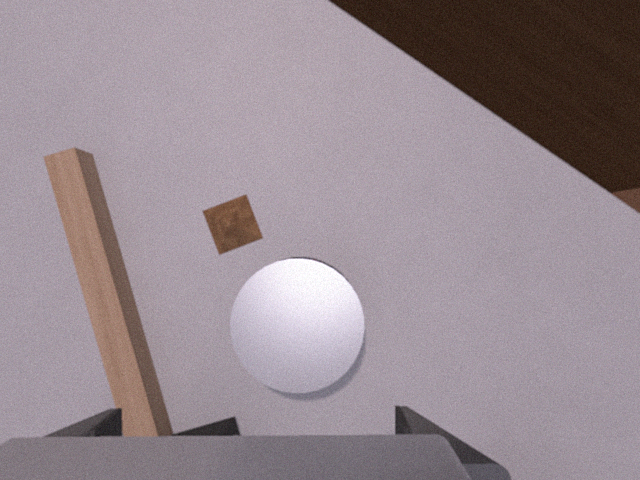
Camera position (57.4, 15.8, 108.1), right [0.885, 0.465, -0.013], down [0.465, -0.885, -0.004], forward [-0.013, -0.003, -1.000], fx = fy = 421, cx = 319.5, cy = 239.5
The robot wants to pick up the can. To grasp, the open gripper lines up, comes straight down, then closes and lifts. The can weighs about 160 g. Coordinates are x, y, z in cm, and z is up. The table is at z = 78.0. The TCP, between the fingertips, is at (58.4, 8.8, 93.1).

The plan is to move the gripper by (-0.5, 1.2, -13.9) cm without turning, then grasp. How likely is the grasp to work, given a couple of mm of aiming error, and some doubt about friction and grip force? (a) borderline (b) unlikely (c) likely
a
